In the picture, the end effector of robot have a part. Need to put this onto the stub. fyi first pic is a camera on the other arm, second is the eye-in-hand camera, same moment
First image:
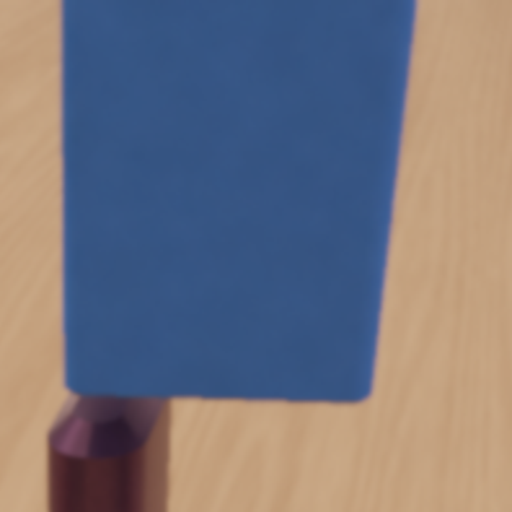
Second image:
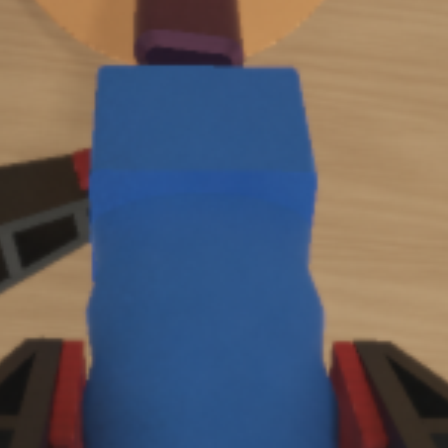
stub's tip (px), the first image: (111, 384)
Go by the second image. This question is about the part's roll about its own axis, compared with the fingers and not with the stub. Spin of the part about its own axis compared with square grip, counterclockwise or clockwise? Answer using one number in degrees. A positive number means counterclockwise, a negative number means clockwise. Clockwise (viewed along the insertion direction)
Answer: 0.0
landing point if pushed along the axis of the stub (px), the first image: (218, 380)
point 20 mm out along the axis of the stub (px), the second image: (192, 141)
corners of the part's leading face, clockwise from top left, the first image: (101, 243), (356, 247), (373, 407), (60, 397)
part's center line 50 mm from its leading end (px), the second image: (208, 377)
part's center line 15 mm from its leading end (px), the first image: (234, 74)
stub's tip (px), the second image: (189, 61)
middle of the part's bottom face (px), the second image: (195, 123)
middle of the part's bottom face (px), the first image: (221, 315)
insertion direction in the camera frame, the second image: [0.00, -0.67, 0.75]
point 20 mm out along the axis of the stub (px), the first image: (115, 69)
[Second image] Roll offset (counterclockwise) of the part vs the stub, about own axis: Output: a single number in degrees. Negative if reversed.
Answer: 7.2
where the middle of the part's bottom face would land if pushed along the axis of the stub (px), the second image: (195, 106)
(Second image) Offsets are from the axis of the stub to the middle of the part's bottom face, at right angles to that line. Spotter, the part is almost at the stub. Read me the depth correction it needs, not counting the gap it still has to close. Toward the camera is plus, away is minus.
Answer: +7.2 mm
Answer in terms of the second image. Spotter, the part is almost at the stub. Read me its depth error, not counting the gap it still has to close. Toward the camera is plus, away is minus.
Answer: -7.2 mm
